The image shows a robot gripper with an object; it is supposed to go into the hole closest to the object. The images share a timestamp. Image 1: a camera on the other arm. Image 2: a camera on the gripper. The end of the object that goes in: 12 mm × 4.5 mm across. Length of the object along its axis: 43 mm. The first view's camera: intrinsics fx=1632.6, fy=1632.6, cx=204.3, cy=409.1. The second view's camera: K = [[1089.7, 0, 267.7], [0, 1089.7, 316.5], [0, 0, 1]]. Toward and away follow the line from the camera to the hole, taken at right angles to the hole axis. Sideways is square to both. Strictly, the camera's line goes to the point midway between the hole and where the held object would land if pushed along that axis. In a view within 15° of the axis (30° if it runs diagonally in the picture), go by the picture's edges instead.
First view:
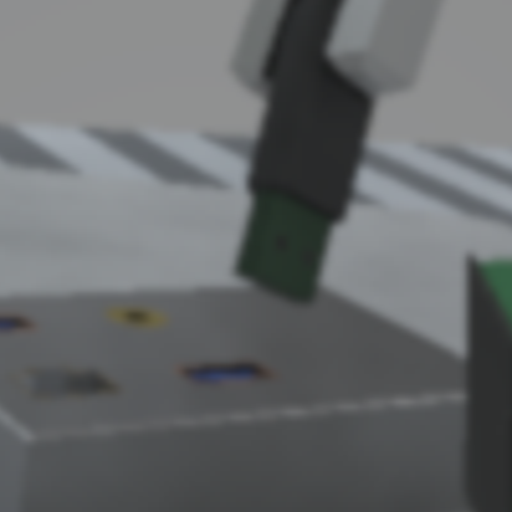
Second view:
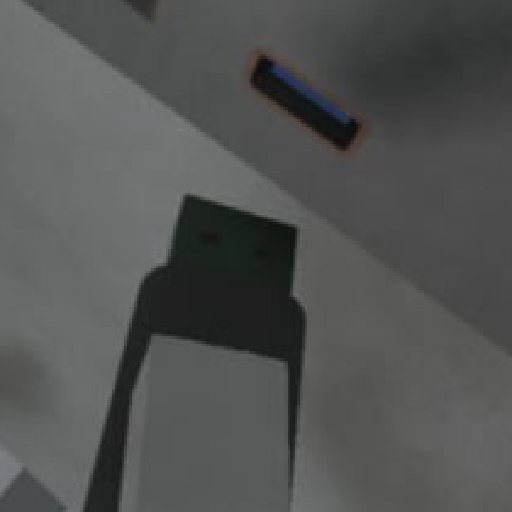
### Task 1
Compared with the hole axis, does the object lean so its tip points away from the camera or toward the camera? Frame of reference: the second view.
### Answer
away
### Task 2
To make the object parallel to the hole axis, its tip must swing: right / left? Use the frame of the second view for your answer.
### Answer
right
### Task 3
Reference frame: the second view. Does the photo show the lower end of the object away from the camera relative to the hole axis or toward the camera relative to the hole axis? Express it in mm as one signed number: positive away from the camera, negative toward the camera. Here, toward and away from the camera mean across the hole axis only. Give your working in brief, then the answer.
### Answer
The second view: tip at (236,224), hole at (304,103)
The first view: tip at (273,290), hole at (226,372)
Let g be the gap along the axis, d the offset away from the second view's camera, and s the offset to the right in the second view
s ≈ 2.6 mm
In the second view it looks 13.6 mm out along the axis: 0.78 g + 0.63 d - 0.01 s = 13.6
In the first view it looks 11.9 mm out along the axis: 0.95 g - 0.28 d + 0.15 s = 11.9
Solving: g = 13.5 mm, d = 4.9 mm
Final answer: 4.9
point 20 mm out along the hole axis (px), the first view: (246,233)
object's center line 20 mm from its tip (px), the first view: (309,151)
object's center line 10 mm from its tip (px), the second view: (225,292)
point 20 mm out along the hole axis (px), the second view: (196,231)
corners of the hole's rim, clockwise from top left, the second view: (261,52), (362,125), (345,153), (248,82)
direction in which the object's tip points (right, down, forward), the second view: [0.09, -0.70, 0.71]
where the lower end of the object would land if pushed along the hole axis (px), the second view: (304,142)
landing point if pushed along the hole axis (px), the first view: (258,384)
